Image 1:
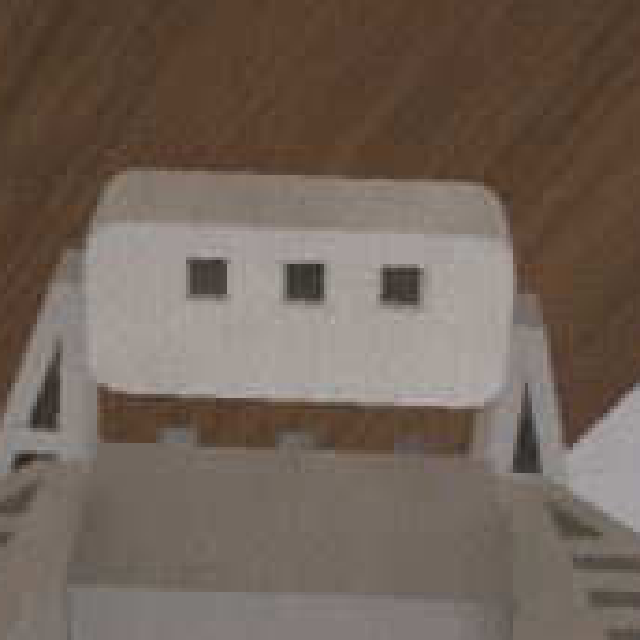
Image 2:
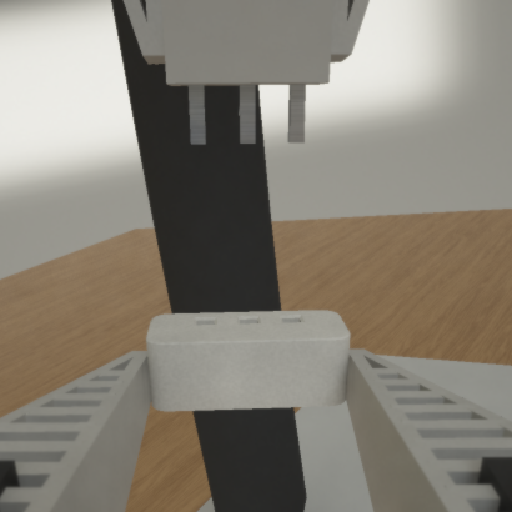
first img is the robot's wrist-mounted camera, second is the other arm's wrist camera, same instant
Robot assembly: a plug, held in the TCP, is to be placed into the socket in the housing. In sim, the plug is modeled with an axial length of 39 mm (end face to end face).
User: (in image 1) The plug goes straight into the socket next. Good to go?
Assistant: Yes. It's lined up and straight, so slide it straight in.

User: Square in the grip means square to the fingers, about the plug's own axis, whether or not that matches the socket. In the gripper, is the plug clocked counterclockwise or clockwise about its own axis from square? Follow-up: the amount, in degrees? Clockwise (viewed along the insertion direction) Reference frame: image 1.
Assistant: 0°

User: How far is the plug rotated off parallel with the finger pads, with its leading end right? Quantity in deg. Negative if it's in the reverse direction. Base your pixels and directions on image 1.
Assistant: 0
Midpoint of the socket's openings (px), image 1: [304, 283]
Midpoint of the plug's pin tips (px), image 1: [296, 449]
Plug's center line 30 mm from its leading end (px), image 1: [290, 602]
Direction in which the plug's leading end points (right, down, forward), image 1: [0.02, -0.53, 0.85]
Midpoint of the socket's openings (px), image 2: [248, 319]
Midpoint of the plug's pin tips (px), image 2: [247, 142]
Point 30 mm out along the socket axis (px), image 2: [247, 208]
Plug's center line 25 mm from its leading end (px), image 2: [246, 25]
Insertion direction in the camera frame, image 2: [0.01, 0.91, 0.42]
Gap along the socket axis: 46 mm
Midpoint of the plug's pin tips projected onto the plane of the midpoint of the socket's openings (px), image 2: [248, 319]
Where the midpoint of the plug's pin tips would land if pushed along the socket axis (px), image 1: [304, 283]
